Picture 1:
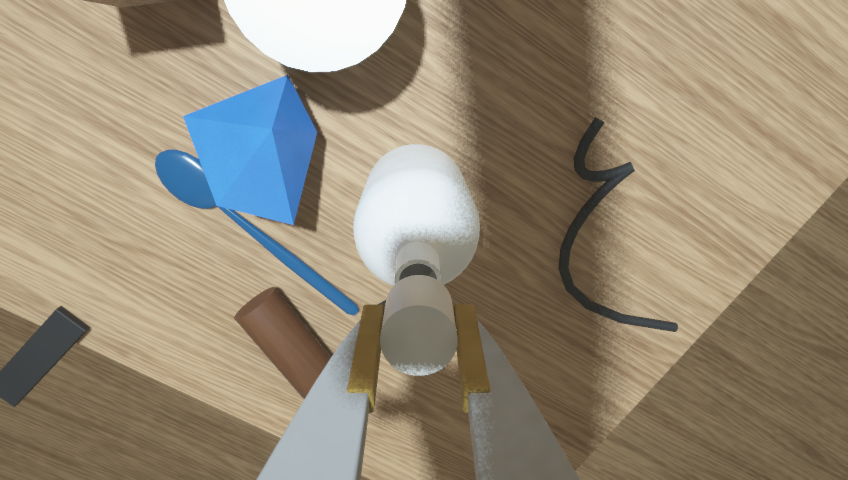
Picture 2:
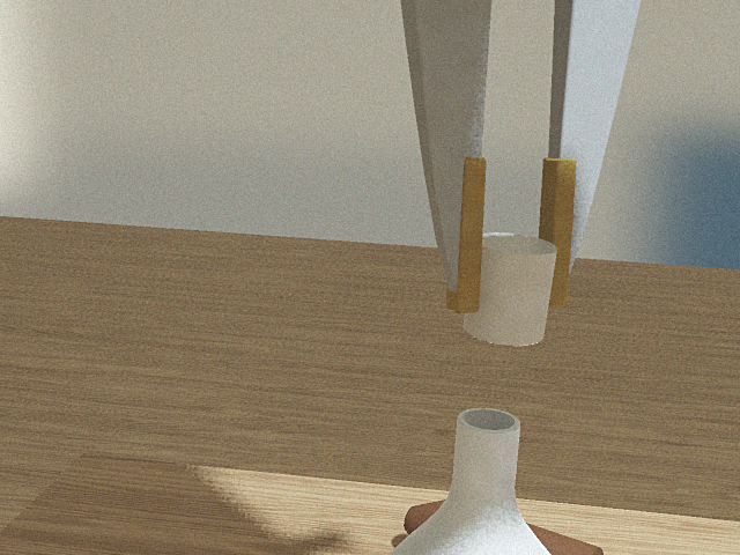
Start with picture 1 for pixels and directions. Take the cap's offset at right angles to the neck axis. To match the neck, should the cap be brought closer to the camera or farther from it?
Farther

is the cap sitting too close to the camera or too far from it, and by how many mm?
too close to the camera, 3.2 mm

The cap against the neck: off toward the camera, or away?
toward the camera

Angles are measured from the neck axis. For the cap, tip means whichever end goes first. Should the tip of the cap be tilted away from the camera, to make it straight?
No

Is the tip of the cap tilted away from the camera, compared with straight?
Yes

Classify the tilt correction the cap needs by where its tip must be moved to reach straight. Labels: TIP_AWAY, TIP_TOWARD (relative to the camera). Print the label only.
TIP_TOWARD
